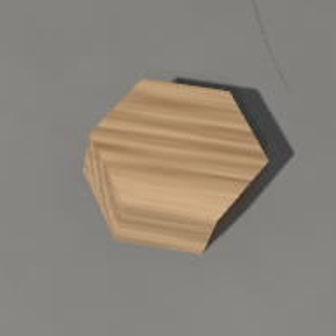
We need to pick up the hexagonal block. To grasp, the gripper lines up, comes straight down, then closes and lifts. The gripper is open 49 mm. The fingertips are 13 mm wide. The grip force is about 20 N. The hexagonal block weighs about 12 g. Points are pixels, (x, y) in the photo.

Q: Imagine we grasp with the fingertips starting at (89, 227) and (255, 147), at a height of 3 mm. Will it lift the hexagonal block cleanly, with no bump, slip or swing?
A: Yes.
